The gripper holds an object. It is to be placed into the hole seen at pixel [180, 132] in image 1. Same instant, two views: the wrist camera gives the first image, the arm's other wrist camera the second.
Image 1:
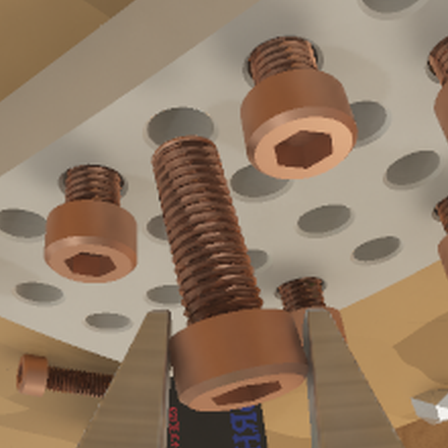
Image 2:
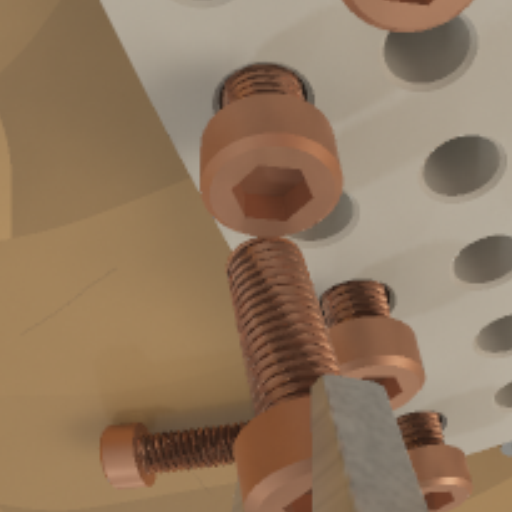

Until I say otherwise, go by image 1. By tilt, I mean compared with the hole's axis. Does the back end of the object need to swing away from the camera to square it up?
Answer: No
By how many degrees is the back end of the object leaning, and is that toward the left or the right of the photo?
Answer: 7.3°, toward the right.
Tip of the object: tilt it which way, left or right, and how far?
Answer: 7.3° to the right
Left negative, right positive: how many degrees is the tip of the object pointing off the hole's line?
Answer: -7.3°
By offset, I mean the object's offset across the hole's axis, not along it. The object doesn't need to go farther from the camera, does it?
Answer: Yes, it does.
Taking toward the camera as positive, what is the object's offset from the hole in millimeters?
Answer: 10 mm
